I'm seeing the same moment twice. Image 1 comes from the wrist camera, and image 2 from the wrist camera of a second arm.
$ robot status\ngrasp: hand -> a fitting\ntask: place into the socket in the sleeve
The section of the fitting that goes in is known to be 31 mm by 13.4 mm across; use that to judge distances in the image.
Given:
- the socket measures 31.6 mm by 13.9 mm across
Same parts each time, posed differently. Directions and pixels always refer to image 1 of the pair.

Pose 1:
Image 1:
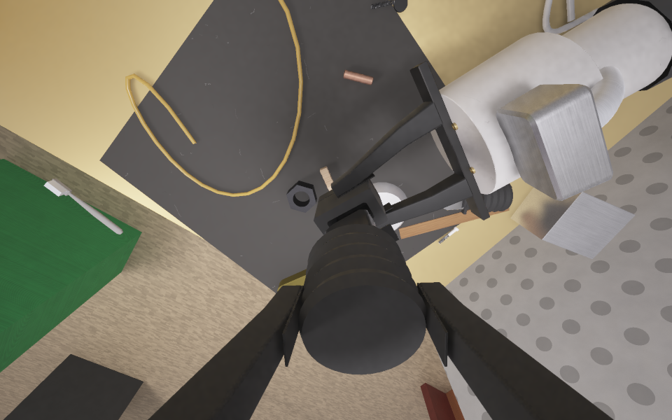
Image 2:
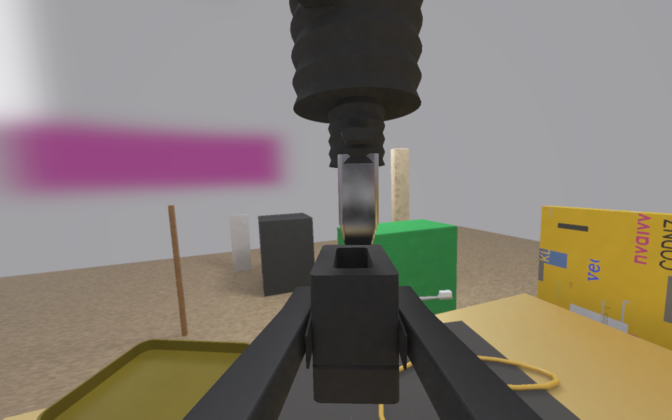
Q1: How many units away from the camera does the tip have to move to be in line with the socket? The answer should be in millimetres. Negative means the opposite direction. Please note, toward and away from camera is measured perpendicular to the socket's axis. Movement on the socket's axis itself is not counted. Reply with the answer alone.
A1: 1.8

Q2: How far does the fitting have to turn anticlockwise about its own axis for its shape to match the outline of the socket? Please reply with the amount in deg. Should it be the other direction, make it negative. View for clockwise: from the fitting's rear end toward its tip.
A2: 0

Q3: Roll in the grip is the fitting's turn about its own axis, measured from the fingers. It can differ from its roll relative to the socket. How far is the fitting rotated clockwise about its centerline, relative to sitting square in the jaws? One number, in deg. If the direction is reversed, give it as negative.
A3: -28

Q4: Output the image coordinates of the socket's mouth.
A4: (350, 220)

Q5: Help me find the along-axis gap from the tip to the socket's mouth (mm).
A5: 7.4 mm

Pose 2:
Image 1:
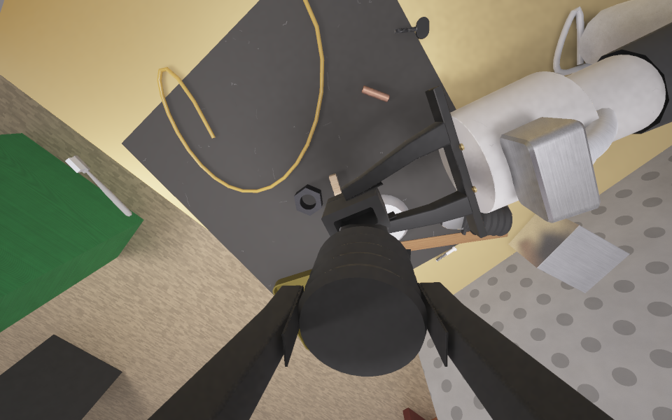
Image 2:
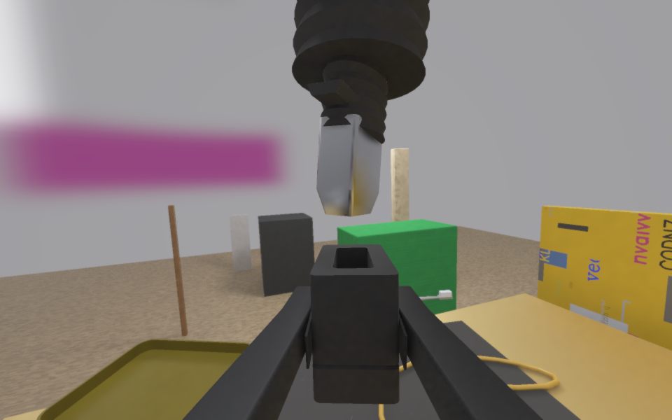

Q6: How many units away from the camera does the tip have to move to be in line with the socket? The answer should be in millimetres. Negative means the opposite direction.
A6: 1.5

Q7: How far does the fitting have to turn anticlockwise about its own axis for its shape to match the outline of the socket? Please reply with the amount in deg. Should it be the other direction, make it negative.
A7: 22

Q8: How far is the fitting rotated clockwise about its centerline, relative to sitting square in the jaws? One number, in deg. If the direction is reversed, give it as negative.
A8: 0

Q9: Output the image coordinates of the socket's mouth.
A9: (355, 222)

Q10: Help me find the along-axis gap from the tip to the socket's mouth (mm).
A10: 17.4 mm

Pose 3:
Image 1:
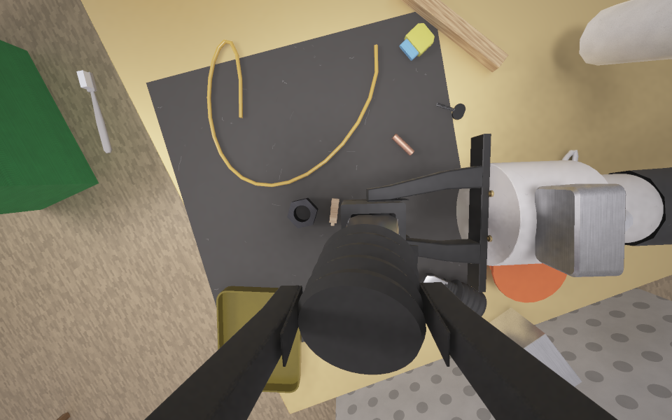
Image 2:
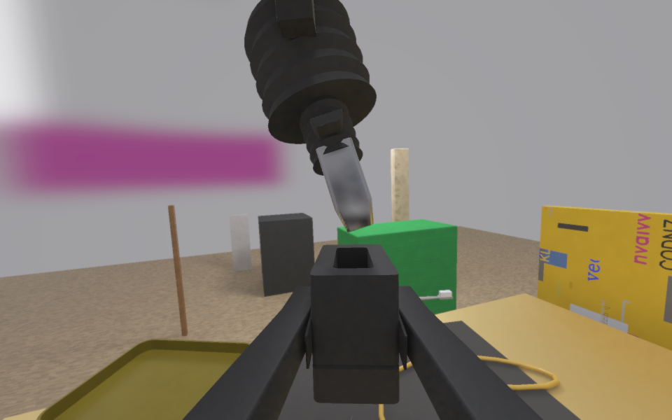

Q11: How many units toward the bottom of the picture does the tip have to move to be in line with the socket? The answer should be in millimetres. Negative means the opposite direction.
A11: 3.0

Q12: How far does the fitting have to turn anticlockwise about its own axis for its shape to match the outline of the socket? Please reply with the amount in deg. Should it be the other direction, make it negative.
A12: -1

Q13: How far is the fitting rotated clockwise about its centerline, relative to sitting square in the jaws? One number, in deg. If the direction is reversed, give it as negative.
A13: -1

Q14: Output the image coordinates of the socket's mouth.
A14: (373, 223)

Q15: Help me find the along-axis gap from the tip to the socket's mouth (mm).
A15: 11.0 mm

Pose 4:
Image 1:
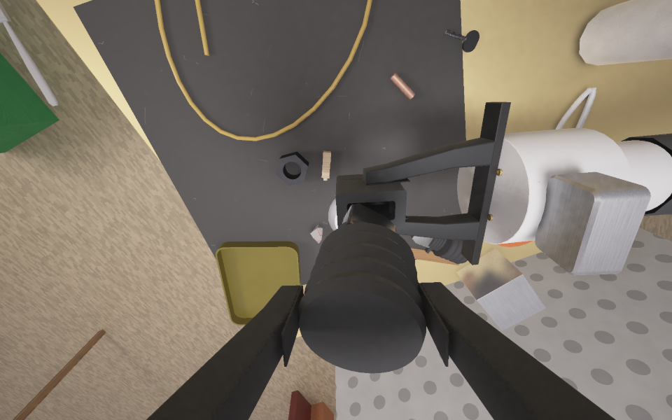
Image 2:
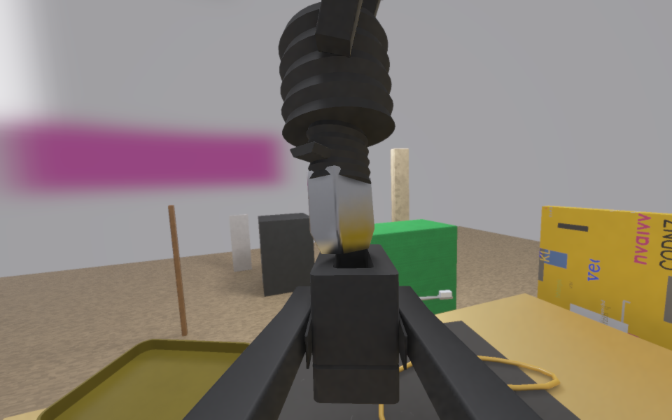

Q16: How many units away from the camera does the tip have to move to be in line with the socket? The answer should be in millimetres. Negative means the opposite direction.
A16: -2.1

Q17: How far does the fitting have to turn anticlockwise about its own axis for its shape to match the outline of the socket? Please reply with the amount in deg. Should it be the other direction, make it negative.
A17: 30

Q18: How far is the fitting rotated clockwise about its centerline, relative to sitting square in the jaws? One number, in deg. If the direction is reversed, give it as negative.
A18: 29

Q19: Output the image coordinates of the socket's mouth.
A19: (371, 211)

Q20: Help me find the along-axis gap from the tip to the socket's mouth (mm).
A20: 1.9 mm

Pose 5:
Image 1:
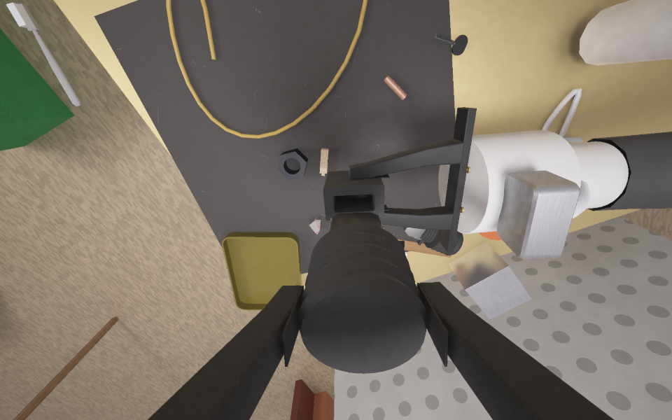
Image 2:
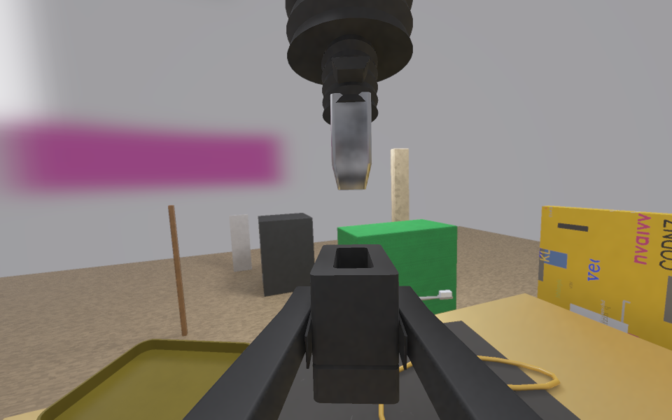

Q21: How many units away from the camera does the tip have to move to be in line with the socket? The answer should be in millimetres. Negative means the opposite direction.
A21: 0.0

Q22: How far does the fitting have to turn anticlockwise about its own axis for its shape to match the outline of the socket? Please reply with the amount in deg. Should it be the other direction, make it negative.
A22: 0

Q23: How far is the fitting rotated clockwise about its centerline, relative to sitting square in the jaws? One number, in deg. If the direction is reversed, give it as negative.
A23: 0

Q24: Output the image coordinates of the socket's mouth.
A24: (354, 203)

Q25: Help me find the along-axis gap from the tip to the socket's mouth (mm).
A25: 26.3 mm
